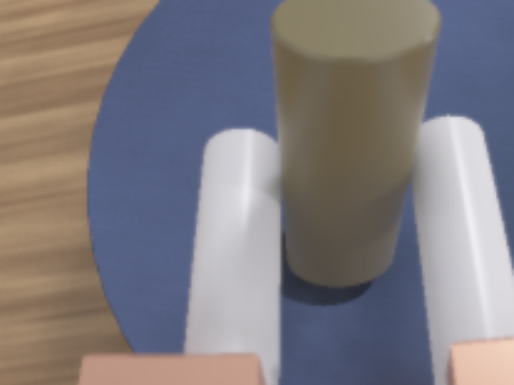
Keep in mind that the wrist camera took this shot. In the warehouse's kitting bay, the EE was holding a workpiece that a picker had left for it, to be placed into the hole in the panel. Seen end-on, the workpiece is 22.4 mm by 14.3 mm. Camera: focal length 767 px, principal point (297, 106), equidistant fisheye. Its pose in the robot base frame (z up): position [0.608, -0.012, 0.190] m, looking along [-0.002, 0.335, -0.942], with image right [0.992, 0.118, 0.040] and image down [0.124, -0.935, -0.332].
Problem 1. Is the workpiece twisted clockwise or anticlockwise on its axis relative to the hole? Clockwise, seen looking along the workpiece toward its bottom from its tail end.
Anticlockwise
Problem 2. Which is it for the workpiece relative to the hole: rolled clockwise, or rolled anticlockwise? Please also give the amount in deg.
Anticlockwise, 10°
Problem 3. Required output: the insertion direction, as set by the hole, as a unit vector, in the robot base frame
[0.00, 0.00, -1.00]
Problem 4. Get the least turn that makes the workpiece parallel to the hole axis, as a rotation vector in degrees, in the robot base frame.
[16, 5, 0]
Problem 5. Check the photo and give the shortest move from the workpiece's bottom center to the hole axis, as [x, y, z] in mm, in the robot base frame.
[-4.1, -1.8, 0.0]
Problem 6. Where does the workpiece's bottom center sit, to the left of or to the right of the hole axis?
Right
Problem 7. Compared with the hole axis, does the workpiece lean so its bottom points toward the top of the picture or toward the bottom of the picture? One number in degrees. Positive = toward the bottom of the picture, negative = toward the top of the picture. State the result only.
+16
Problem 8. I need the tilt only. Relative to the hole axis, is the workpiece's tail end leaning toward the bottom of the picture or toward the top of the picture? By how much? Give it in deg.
Up, 16°
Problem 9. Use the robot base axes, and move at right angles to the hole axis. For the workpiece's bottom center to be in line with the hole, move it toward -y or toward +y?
-y
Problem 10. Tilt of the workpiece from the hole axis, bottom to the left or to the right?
Right
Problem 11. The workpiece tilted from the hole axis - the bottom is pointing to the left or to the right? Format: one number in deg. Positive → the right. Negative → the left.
+3
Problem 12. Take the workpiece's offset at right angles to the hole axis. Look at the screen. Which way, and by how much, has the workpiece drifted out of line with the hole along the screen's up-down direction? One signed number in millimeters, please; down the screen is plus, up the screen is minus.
-1 mm
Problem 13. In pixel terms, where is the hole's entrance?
(318, 266)
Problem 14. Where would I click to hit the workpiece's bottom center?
(340, 256)
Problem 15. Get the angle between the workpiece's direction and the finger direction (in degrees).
80°
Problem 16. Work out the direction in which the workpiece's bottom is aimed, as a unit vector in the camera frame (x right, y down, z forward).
[0.02, 0.58, 0.81]
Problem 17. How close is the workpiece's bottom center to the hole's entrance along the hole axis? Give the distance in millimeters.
Hard to tell from nearly end-on: roughly 4 to 21 mm. A look from the side would help.
